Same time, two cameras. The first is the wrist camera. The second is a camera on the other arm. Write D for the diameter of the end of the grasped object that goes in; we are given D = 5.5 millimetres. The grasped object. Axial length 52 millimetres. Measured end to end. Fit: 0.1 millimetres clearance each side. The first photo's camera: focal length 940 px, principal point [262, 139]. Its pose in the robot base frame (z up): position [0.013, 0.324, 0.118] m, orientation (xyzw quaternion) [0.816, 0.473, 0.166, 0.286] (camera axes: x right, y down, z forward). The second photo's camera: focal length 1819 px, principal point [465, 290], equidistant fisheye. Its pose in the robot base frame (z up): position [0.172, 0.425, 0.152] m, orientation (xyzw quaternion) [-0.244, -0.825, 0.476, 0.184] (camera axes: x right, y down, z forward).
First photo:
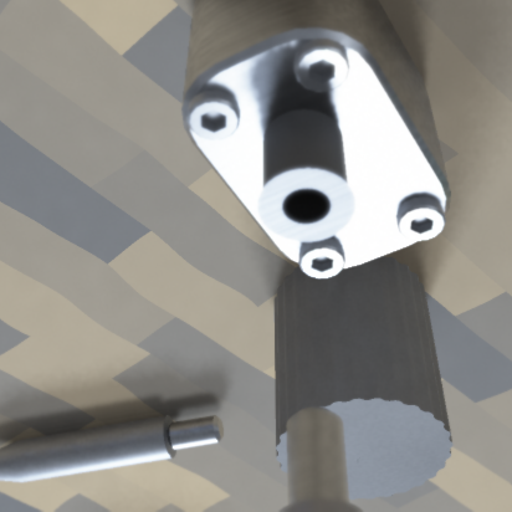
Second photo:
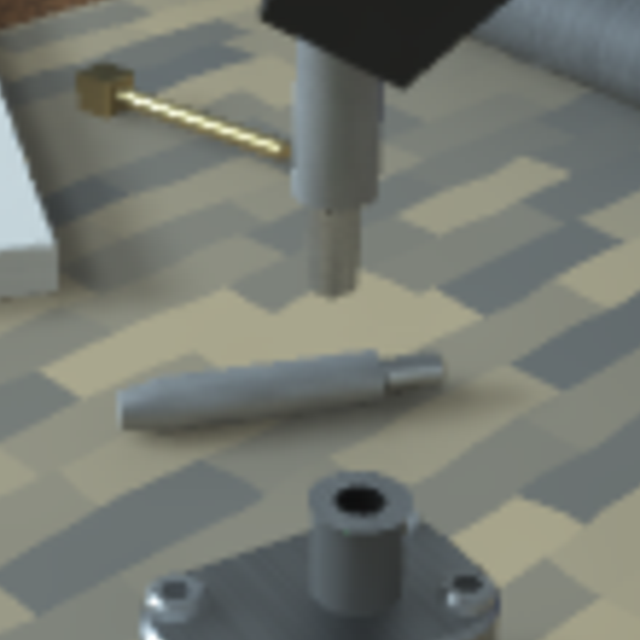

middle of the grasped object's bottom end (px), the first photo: [314, 418]
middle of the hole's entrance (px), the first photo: [306, 206]
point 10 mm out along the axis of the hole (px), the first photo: [309, 268]
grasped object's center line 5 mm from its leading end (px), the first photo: [316, 464]
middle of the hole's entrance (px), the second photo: [360, 501]
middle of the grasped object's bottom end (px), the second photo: [331, 289]
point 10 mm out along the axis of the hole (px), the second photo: [364, 424]
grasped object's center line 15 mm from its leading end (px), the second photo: [336, 154]
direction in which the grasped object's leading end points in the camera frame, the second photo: [-0.07, 0.87, 0.48]
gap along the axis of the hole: 26.3 mm
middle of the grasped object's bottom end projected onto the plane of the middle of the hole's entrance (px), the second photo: [322, 500]
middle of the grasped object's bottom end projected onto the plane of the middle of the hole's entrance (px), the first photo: [305, 231]
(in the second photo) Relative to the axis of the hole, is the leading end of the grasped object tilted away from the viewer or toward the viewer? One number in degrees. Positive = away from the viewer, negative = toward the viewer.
0
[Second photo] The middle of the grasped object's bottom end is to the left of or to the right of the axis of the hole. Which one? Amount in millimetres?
left, 4.1 mm
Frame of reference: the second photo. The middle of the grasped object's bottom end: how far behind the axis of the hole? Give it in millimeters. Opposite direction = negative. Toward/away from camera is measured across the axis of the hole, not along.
-0.2
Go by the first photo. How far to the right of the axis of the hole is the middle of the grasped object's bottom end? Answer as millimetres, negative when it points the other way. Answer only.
-0.3
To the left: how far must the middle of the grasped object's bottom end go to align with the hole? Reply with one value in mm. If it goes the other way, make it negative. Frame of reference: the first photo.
-0.3
